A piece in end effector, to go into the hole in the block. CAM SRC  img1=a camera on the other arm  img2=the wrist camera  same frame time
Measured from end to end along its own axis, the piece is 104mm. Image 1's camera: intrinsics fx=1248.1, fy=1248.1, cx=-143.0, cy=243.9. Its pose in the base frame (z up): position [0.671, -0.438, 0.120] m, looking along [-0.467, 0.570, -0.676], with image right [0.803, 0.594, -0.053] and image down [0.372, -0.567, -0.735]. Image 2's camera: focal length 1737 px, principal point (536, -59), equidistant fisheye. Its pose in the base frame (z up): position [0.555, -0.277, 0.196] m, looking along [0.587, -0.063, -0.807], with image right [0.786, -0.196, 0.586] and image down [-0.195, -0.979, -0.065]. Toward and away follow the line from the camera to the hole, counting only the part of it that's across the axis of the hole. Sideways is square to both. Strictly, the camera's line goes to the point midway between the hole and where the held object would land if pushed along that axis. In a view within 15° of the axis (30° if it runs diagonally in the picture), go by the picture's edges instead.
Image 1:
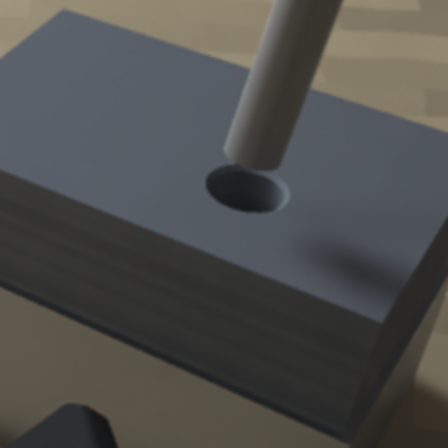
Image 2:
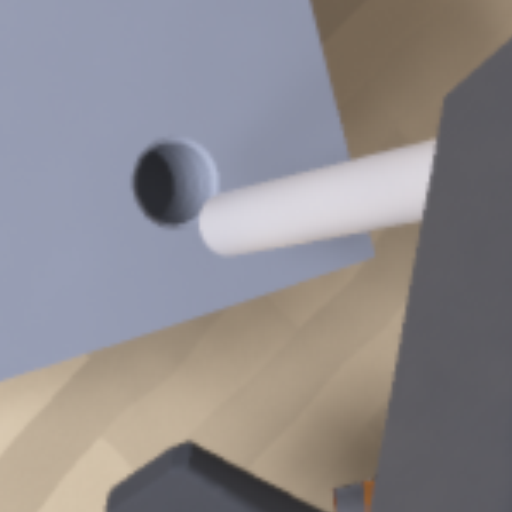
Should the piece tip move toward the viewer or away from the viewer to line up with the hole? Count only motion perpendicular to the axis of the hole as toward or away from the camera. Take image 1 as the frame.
Away
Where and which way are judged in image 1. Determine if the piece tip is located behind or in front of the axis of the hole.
In front
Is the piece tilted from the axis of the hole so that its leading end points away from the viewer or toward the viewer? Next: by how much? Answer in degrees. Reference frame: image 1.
3° toward
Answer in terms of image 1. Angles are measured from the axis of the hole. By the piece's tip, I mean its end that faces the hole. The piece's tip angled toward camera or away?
toward
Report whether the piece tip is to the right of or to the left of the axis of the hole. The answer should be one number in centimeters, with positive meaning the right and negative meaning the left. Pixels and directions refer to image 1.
0.0
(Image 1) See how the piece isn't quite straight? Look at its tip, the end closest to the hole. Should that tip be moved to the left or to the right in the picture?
Right
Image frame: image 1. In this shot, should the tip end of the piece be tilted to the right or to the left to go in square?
It should be tilted to the right.
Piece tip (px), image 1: (252, 155)
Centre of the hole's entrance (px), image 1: (247, 188)
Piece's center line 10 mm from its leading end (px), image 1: (277, 86)
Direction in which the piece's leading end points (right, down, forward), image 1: [-0.11, 0.78, 0.61]
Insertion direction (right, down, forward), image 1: [0.00, 0.78, 0.63]
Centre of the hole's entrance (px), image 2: (176, 182)
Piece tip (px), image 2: (227, 224)
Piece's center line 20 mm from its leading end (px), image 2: (317, 204)
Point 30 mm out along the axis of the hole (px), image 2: (291, 175)
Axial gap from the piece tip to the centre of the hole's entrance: 0.9 cm
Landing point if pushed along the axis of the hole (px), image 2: (196, 224)
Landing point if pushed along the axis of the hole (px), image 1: (239, 211)
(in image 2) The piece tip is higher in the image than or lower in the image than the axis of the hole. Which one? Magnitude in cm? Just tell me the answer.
0.5 cm lower
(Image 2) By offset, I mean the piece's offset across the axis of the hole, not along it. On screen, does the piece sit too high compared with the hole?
No
